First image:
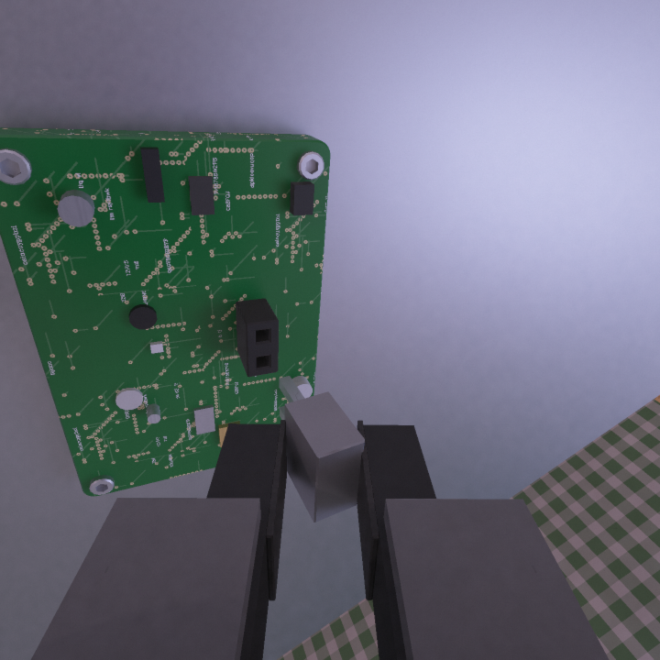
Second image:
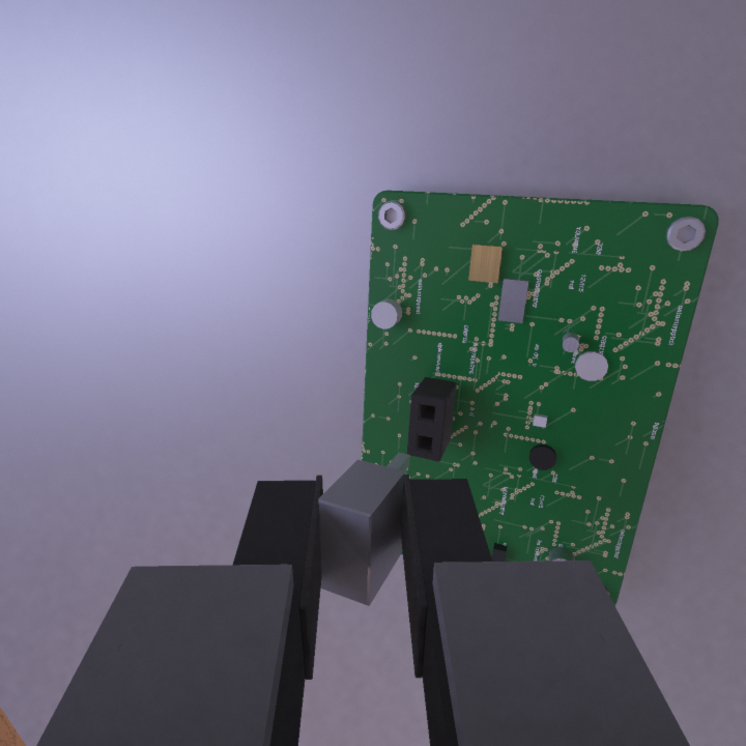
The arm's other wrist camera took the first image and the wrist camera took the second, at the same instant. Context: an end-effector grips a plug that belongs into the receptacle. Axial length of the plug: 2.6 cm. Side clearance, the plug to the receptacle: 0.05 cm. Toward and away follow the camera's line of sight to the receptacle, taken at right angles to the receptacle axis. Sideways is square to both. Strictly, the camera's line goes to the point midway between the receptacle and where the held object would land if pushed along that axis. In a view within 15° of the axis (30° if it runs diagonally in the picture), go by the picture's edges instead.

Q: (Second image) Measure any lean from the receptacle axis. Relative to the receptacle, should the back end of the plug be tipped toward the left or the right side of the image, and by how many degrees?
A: Toward the right side, 4 degrees
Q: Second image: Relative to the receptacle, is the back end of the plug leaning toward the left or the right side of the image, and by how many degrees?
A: Toward the left side, 4 degrees
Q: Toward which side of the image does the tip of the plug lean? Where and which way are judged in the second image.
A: Right
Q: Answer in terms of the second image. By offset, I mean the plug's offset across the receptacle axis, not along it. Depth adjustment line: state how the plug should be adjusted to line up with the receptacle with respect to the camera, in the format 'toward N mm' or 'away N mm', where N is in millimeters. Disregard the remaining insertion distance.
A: toward 1.0 mm
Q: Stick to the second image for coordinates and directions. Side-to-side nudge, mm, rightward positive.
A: -1.1 mm
